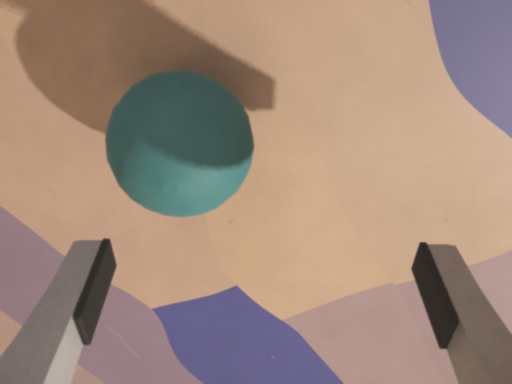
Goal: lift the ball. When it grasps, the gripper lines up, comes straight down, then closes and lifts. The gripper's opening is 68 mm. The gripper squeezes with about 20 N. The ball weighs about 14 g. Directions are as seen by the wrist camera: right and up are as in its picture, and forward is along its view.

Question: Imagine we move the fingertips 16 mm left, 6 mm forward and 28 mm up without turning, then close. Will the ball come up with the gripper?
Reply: Yes.
